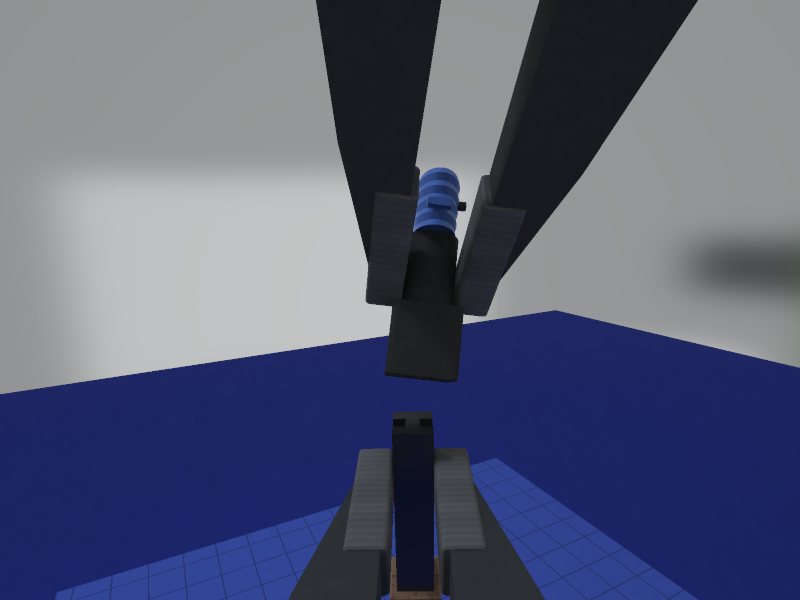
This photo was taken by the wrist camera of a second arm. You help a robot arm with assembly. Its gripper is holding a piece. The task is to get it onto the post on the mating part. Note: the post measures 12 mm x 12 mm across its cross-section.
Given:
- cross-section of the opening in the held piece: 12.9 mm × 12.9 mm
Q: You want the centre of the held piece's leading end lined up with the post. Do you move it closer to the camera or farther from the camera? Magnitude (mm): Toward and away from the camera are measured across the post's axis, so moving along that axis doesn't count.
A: closer, 3 mm
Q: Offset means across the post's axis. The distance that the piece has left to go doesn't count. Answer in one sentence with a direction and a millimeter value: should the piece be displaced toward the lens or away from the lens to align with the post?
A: It should be displaced 3 mm toward the lens.
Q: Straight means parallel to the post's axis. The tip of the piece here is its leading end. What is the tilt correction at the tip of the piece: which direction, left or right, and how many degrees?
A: Right, 7°
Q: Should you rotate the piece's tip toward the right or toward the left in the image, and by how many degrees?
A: Toward the right, 7°
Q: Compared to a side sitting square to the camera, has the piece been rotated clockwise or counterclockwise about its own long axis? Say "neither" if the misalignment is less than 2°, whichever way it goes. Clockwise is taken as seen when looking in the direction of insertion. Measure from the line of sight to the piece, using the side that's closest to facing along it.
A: counterclockwise
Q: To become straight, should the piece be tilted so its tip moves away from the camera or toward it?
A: It should be tilted so its tip moves away from the camera.
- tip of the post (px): (412, 422)
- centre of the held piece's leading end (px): (418, 378)
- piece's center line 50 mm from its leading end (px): (434, 218)
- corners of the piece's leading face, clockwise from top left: (384, 373), (458, 381), (448, 382), (384, 375)
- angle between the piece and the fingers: 59°
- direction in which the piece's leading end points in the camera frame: [-0.11, 0.98, -0.19]
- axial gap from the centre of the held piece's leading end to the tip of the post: 13 mm
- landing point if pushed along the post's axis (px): (419, 416)
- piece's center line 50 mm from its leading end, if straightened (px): (417, 207)
